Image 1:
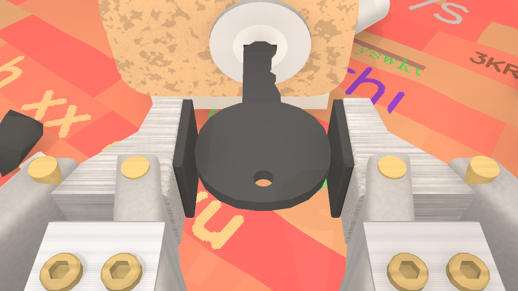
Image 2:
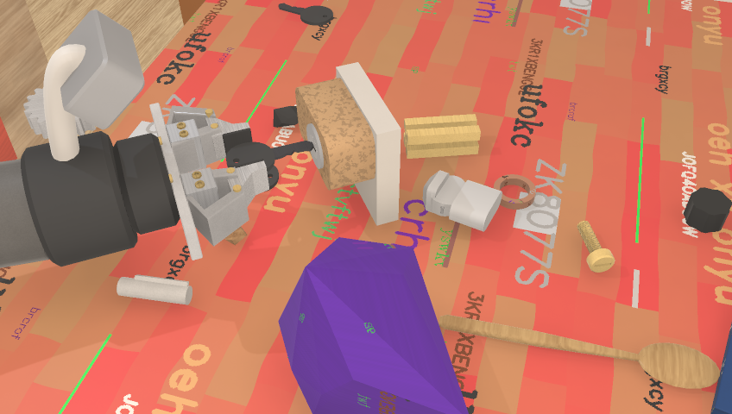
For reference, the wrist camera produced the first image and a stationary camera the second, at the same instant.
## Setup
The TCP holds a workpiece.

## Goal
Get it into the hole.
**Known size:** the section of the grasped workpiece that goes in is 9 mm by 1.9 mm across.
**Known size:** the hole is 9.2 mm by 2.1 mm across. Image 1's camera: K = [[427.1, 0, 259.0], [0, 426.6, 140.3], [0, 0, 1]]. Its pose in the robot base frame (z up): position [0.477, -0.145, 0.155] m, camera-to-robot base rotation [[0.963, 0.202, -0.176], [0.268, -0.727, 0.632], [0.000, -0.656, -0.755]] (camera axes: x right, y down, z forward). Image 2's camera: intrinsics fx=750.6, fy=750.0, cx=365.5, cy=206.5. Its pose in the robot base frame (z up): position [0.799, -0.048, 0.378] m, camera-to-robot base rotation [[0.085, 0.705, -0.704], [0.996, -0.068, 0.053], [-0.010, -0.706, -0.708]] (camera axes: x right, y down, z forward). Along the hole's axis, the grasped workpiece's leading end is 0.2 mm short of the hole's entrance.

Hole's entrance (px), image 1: (260, 47)
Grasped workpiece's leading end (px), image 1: (260, 44)
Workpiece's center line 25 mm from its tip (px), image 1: (261, 106)
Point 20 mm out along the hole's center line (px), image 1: (260, 97)
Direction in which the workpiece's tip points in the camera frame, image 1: [-0.01, -0.73, 0.68]
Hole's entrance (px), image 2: (313, 146)
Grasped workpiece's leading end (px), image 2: (313, 145)
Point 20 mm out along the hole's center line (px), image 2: (281, 154)
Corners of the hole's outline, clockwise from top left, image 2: (311, 140), (315, 149), (315, 152), (311, 143)
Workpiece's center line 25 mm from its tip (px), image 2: (273, 154)
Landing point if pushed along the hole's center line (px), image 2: (313, 144)
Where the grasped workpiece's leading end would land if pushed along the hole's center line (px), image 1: (260, 43)

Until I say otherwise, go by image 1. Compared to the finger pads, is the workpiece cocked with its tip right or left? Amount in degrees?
1 degree left

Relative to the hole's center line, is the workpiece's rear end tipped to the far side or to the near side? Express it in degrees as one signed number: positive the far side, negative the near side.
-2

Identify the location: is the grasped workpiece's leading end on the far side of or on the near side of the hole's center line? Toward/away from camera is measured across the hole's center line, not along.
Near side

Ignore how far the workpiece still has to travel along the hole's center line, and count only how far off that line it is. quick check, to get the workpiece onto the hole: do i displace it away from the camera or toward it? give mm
away from the camera, 1 mm
